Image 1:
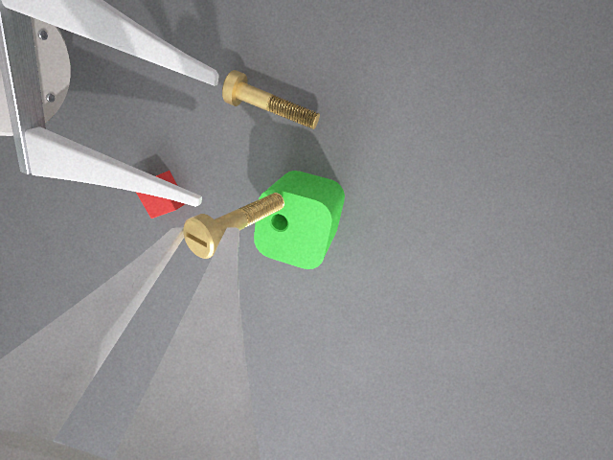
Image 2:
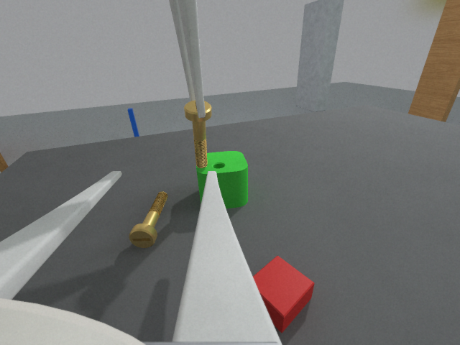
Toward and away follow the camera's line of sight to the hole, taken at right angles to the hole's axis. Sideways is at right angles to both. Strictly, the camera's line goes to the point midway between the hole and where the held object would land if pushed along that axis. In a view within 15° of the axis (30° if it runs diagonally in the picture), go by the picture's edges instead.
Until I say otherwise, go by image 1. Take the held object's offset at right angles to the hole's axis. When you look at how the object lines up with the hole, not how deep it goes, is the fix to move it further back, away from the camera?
Yes
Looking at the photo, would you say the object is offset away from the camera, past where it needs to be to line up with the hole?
No
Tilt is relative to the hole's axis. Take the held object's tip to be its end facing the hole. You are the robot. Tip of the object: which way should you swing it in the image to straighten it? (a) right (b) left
b
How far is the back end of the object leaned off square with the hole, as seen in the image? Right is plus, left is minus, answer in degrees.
-13.6°
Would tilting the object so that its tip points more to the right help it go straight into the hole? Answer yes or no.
no
